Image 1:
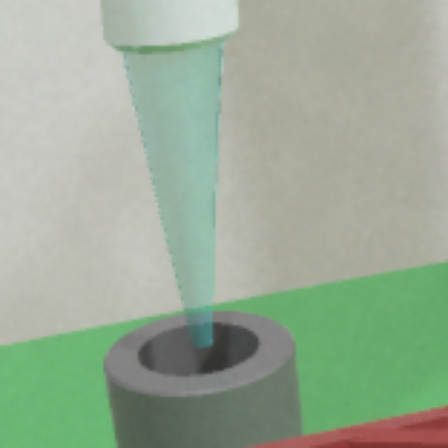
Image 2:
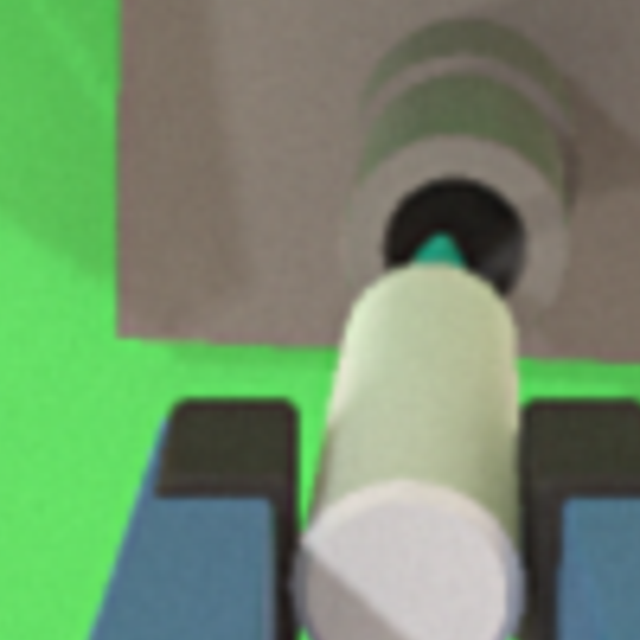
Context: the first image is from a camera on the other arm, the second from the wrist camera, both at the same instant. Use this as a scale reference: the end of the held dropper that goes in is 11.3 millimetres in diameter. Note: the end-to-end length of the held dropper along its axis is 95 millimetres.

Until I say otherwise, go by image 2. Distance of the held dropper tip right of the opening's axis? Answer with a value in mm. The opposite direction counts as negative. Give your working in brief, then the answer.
Tip at (440, 247), opening at (455, 248)
Gap along the axis ≈ 1.1 mm
Pushed straight in, it lands at (440, 244)
Its miss has a component of 14.5 px left
Scale that way ≈ 9.95 px/mm
Offset = 14.5 / 9.95 = 1.5 mm
Answer: -1.5

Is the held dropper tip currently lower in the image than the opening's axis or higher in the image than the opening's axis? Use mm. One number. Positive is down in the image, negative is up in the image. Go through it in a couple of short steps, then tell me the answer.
Tip at (440, 247), opening at (455, 248)
Gap along the axis ≈ 1.1 mm
Pushed straight in, it lands at (440, 244)
Its miss has a component of 3.5 px up in the image
Scale that way ≈ 9.68 px/mm
Offset = 3.5 / 9.68 = 0.4 mm
Answer: -0.4
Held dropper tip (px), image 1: (202, 343)
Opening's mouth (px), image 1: (198, 348)
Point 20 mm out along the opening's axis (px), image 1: (180, 188)
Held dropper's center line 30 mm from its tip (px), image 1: (176, 94)
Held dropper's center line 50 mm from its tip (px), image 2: (426, 391)
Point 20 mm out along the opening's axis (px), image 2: (451, 298)
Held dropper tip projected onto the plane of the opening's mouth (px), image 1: (203, 352)

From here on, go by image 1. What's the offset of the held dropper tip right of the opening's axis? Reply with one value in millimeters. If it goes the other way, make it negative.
+0.6

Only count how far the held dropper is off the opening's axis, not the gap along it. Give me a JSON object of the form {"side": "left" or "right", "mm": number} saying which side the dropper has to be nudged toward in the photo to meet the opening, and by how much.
{"side": "left", "mm": 0.6}
